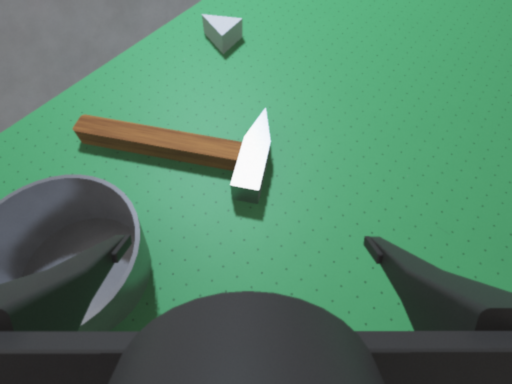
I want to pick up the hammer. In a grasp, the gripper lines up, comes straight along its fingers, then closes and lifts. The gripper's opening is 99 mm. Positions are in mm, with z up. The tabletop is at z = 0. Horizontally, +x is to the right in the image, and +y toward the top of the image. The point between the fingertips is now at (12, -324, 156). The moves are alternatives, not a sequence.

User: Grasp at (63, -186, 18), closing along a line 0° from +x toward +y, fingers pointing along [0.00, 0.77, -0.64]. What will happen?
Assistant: A finger hits the hammer on the way in.

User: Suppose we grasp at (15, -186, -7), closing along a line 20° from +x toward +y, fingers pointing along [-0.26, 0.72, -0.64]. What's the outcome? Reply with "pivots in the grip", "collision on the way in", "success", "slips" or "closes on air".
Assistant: collision on the way in

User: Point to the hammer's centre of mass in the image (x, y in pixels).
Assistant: (243, 158)
